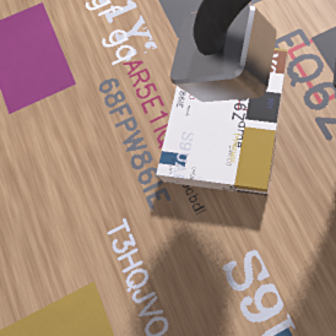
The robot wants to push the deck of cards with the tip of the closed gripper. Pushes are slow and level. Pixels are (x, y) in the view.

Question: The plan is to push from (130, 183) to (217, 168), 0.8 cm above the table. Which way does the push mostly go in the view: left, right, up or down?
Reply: right

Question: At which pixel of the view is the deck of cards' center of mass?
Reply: (226, 114)

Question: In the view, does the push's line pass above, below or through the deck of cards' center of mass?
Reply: Below it

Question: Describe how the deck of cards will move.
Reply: It slides, and turns counterclockwise by about 30° (seen from above).
